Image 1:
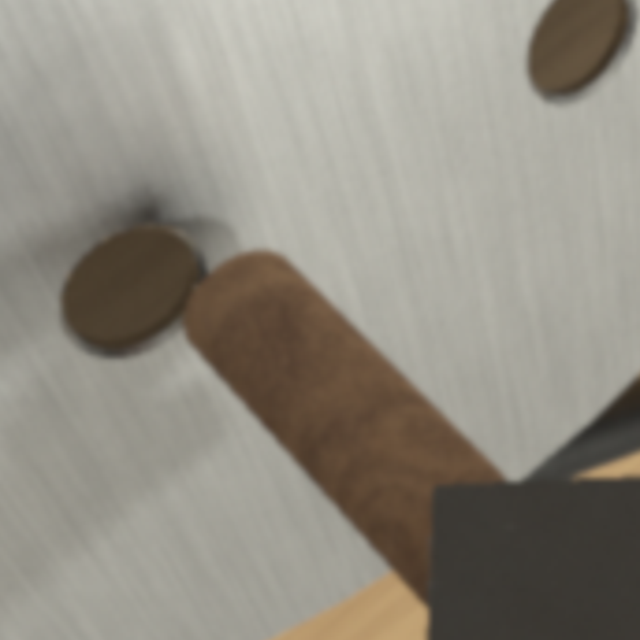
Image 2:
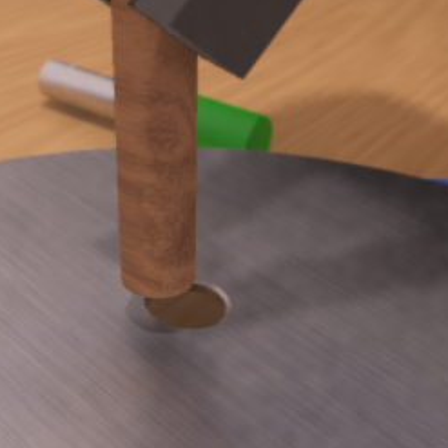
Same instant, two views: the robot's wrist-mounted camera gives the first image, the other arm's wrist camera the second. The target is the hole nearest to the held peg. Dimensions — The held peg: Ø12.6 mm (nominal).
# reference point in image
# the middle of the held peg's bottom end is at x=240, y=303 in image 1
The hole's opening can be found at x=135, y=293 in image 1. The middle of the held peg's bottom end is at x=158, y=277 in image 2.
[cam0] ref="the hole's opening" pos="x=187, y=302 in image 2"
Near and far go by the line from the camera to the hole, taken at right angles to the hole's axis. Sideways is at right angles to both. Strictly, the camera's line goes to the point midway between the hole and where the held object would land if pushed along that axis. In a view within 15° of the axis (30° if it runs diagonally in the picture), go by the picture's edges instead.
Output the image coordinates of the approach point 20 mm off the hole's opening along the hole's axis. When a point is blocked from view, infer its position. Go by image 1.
x=234, y=410
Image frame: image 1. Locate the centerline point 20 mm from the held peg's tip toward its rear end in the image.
x=359, y=429
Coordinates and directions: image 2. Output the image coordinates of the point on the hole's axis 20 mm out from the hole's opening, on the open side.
x=197, y=205
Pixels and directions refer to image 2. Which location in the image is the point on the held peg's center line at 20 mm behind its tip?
x=156, y=170
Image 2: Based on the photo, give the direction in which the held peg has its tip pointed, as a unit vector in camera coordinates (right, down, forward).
[0.00, 0.88, 0.47]
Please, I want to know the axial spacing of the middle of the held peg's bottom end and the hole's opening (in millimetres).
8 mm
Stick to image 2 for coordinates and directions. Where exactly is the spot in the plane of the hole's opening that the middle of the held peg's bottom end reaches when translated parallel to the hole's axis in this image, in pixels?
x=154, y=315
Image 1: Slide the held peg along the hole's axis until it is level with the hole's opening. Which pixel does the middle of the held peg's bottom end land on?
x=201, y=260
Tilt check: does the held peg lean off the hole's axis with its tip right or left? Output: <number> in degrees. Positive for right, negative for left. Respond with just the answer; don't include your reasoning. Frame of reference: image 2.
5
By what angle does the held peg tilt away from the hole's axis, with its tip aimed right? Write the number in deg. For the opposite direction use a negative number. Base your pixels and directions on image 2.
5
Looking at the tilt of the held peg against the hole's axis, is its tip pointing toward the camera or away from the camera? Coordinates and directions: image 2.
Toward
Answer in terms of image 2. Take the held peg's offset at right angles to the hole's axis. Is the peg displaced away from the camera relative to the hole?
No
